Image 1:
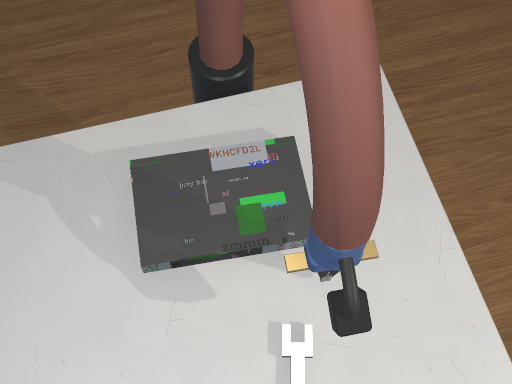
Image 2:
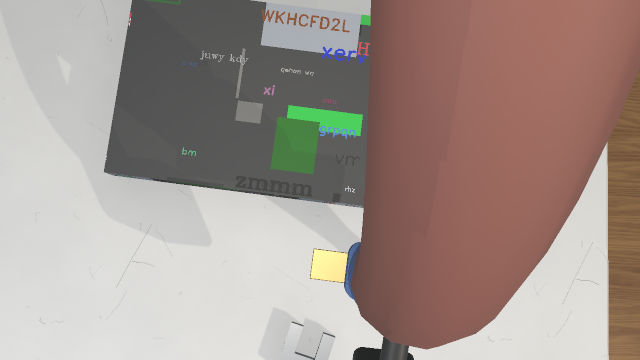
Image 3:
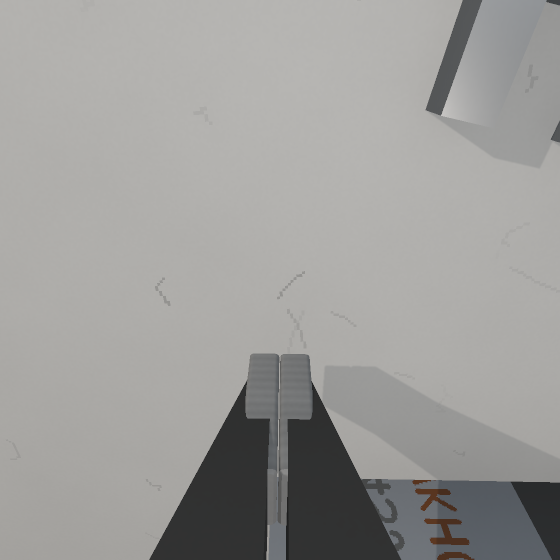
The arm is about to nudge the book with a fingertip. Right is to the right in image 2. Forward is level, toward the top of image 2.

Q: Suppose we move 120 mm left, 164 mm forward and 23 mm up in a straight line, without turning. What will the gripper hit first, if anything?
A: The book
